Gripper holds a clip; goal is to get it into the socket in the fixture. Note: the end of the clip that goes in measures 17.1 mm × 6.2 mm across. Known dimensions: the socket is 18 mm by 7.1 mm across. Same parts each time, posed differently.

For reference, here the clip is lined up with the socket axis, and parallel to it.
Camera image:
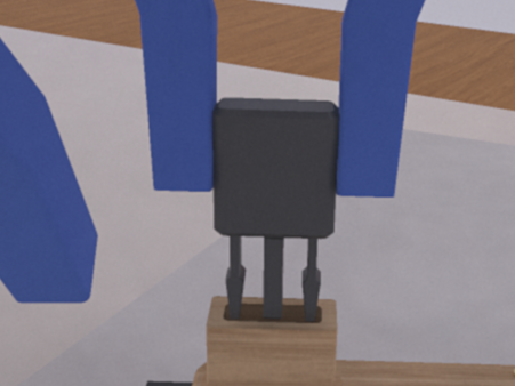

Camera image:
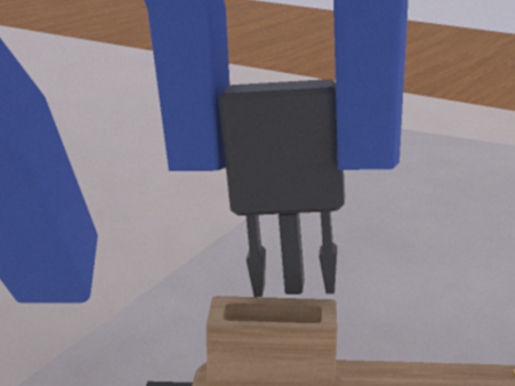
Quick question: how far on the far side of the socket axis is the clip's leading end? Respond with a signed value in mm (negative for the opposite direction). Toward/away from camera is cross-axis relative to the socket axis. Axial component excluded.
8.1
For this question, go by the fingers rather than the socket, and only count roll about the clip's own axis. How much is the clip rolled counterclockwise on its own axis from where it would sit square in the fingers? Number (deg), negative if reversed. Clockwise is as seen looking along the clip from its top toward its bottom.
9
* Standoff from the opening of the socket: 1.1 mm

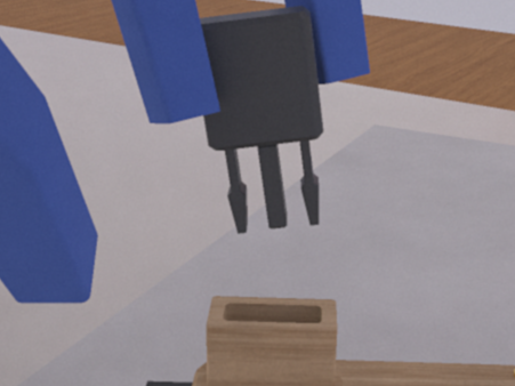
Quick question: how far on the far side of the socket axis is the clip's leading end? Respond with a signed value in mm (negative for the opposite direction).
12.0
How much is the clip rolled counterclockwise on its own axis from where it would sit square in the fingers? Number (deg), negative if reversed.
-30
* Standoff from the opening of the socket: 12.9 mm

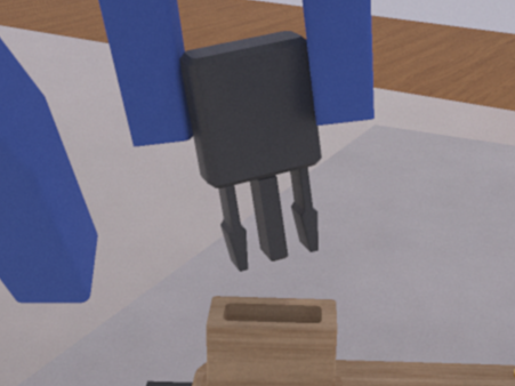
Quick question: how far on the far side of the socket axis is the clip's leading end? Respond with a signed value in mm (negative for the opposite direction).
4.3
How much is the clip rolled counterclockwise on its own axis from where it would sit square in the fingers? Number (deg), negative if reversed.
21
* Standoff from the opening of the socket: 9.8 mm
